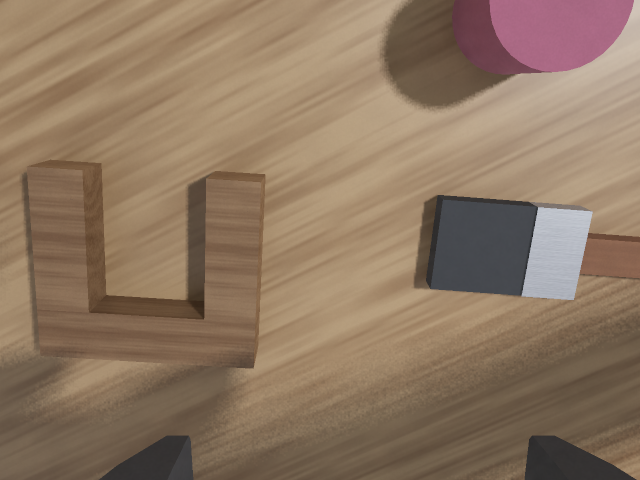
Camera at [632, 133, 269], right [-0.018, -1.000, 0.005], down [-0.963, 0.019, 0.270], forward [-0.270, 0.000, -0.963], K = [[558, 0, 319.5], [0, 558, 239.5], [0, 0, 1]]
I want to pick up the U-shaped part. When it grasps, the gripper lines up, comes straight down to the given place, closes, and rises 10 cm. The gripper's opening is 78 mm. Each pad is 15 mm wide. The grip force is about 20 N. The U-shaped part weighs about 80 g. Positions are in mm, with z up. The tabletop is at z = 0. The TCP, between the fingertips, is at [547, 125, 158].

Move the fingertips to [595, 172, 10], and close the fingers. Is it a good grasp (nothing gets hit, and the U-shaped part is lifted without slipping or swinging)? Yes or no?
Yes

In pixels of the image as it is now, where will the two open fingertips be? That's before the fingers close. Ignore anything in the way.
[152, 166] and [320, 167]
